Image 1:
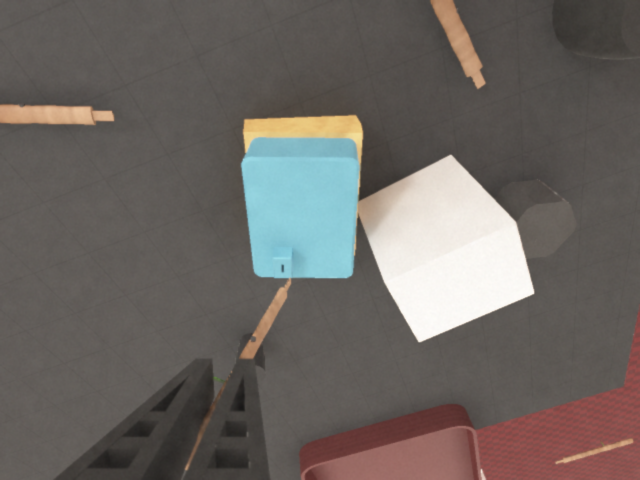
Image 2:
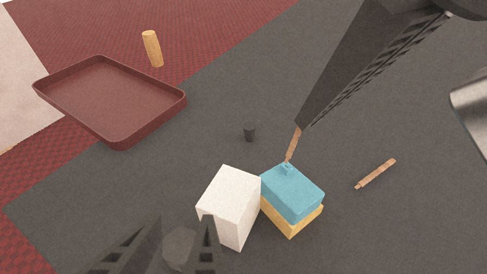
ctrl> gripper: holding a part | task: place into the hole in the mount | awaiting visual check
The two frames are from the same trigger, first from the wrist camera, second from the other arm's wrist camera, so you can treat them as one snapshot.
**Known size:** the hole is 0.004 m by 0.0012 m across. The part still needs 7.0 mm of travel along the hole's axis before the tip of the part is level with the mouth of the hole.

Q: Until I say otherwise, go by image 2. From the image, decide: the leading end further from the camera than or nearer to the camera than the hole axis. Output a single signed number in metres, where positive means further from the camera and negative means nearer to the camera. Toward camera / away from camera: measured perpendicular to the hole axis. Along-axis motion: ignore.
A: -0.0030
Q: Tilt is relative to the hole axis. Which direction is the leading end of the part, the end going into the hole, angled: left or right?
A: left
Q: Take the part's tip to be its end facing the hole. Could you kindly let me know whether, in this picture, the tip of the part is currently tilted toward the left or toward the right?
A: The tip is tilted toward the left.
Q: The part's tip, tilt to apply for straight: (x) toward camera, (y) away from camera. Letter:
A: y
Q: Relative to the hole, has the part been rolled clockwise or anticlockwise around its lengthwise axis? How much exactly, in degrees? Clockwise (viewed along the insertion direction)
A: Unclear from this view: probably between 20° clockwise and 9° anticlockwise. I'd look again from closer, or from another side.
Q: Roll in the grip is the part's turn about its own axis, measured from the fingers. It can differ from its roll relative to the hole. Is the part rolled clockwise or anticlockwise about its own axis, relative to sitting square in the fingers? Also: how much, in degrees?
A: Hard to tell from this view: probably between 10° clockwise and 18° anticlockwise. A closer look or another angle would help.
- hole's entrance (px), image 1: (282, 268)
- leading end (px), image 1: (290, 280)
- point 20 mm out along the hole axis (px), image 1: (276, 306)
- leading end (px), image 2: (285, 162)
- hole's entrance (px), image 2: (286, 166)
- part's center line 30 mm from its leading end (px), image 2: (296, 135)
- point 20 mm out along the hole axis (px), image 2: (290, 151)
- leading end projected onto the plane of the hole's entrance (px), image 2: (284, 167)
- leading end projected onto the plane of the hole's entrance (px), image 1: (291, 268)
